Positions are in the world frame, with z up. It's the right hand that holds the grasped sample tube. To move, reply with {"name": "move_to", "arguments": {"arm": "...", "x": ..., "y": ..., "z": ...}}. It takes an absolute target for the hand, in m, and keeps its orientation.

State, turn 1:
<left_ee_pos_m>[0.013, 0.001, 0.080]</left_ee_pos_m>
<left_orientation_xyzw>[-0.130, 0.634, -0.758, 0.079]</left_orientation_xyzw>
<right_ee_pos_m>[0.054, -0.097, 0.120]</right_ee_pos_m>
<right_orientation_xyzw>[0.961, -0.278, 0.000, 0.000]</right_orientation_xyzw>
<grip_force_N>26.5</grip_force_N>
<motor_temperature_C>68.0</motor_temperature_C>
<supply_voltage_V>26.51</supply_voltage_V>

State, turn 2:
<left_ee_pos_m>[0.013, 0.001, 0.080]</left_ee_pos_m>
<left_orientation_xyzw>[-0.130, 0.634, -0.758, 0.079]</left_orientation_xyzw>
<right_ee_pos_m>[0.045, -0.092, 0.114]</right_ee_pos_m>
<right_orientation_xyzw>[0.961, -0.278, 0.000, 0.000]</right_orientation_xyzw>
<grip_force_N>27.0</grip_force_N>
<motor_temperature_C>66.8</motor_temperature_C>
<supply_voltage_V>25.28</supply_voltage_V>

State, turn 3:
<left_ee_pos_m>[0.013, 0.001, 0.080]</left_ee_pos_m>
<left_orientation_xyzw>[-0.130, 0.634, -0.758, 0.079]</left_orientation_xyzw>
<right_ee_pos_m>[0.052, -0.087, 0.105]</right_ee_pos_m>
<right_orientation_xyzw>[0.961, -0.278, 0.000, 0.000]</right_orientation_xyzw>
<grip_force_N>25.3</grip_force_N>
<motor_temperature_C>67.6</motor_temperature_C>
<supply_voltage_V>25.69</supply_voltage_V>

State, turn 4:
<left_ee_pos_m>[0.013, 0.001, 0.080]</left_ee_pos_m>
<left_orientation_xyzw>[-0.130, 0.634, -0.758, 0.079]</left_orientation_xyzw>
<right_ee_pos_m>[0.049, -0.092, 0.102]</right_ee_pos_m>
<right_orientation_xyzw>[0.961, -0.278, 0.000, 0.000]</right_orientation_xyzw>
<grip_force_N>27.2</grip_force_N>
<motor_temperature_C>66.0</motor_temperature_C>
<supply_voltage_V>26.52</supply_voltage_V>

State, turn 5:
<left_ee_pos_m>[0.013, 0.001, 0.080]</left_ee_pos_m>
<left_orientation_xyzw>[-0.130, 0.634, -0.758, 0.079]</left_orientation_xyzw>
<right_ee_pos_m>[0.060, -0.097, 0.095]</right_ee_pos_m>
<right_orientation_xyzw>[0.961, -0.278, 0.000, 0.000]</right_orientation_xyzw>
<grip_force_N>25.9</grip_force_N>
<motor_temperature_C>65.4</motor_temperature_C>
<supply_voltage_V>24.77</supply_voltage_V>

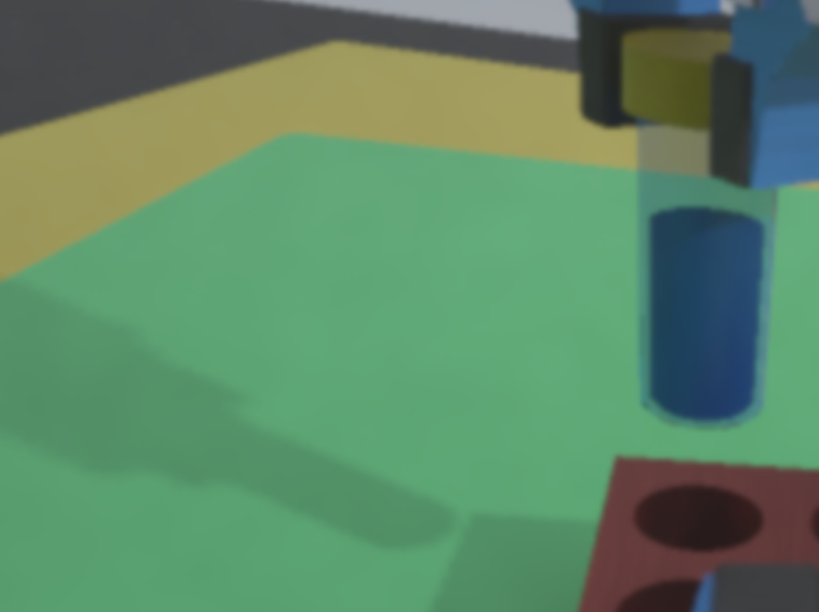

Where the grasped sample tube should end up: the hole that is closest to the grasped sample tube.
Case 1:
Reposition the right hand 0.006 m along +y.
{"name": "move_to", "arguments": {"arm": "right", "x": 0.060, "y": -0.091, "z": 0.095}}
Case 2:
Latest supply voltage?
24.77 V
